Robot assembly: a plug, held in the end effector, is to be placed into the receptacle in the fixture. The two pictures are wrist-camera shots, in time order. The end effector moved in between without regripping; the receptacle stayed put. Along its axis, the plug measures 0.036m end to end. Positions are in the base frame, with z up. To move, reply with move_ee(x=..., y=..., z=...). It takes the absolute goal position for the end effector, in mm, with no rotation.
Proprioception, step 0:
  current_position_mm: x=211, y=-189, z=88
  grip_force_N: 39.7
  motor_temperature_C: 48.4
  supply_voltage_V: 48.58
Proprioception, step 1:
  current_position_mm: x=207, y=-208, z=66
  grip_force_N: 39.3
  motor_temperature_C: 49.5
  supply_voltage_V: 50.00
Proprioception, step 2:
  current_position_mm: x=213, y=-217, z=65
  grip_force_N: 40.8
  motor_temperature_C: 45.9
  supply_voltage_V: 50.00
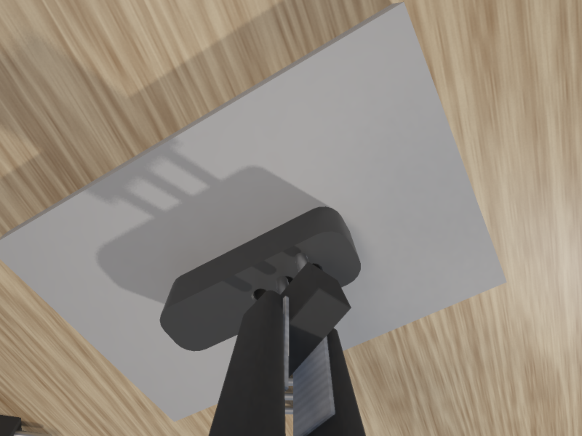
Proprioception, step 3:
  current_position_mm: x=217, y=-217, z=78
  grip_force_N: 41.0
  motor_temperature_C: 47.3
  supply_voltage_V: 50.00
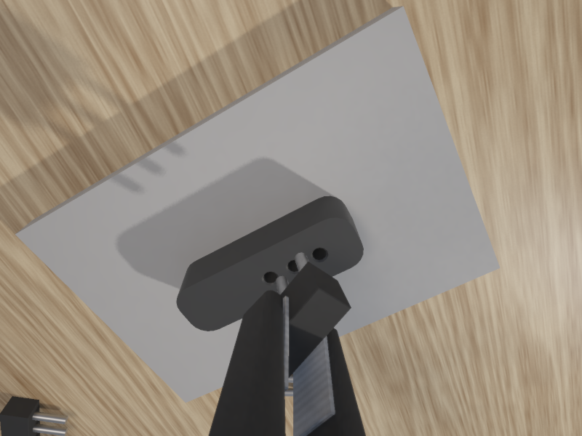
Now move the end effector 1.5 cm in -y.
move_ee(x=217, y=-232, z=78)
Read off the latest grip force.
41.0 N
